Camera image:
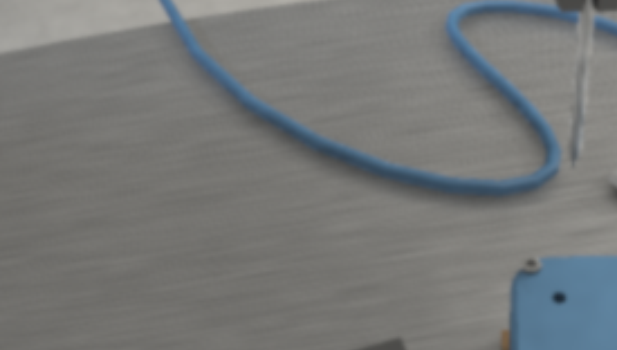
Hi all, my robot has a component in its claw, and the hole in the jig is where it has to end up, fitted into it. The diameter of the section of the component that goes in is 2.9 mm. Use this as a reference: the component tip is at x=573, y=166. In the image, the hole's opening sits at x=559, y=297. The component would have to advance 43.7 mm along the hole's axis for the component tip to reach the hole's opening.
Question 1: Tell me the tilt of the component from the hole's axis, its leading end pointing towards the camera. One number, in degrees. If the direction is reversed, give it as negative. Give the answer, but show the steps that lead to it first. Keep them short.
If it were straight, the component would be seen about 49° from end-on
It's seen about 49° from end-on
Its top leans 49 - 49 = 0°
Answer: 0

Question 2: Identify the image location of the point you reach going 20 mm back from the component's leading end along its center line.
x=579, y=92

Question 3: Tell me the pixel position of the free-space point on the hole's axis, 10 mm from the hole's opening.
x=561, y=271

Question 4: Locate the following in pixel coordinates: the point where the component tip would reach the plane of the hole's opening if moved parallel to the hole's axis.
x=561, y=296

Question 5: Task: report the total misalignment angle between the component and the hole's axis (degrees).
0
